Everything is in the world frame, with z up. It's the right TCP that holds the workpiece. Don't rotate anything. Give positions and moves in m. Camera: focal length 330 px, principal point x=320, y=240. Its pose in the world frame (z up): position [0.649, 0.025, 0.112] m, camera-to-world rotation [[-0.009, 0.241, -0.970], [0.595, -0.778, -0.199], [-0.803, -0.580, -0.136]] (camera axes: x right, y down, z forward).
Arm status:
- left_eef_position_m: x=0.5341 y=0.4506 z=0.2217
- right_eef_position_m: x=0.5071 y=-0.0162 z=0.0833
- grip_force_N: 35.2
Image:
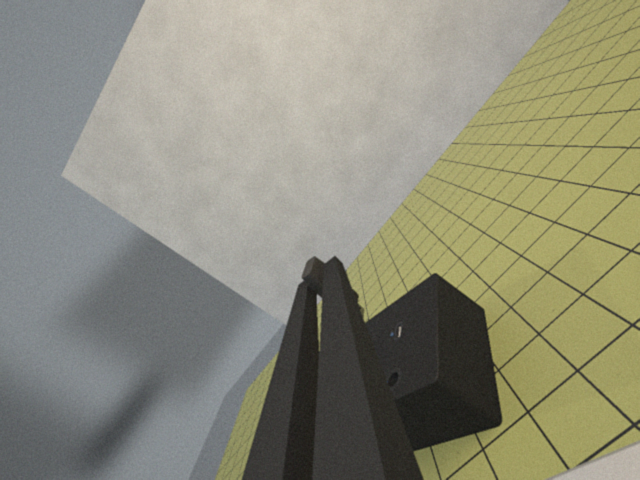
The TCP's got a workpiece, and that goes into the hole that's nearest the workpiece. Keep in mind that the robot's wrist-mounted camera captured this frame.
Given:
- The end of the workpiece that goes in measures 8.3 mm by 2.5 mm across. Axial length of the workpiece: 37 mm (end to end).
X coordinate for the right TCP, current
0.5071 m

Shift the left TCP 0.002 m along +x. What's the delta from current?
x=0.0020 y=0.0000 z=0.0000

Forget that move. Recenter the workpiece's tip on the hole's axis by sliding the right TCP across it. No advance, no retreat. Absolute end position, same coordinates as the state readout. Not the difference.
x=0.5017 y=-0.0139 z=0.0833
